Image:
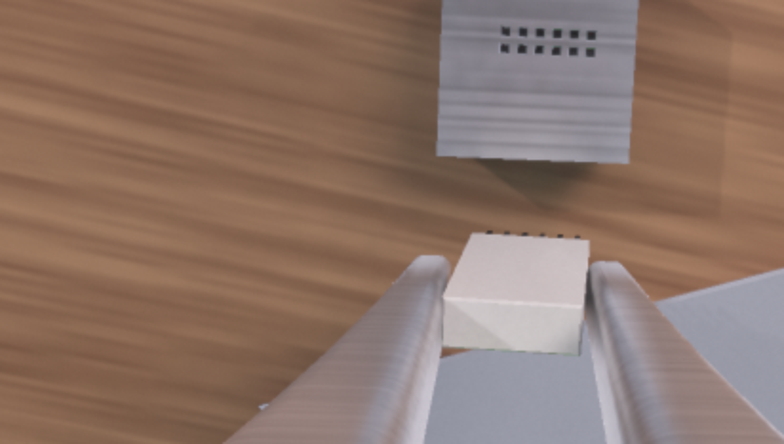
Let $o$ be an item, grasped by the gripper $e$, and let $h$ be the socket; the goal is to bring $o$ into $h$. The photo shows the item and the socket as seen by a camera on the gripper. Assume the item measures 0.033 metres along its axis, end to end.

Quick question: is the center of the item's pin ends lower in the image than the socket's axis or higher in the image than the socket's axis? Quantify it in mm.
28.4 mm lower
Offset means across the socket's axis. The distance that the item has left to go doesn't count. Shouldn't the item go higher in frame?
Yes
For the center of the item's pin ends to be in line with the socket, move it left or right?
right
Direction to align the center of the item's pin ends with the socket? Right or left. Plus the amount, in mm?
2.5 mm right
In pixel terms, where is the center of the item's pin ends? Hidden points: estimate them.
(533, 244)
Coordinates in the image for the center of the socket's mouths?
(548, 42)
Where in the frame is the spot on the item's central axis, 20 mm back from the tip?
(521, 289)
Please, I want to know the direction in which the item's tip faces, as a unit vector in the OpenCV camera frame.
[0.02, -0.14, 0.99]
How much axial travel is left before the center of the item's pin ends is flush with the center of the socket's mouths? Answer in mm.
Hard to tell from nearly end-on: probably 0 to 17 mm. A side view would settle it.
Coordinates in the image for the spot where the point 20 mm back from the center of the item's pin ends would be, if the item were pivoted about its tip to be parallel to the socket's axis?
(534, 290)
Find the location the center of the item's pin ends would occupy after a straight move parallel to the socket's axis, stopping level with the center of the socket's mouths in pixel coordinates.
(532, 228)
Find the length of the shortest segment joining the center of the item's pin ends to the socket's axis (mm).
28.5
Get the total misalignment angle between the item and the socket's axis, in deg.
5
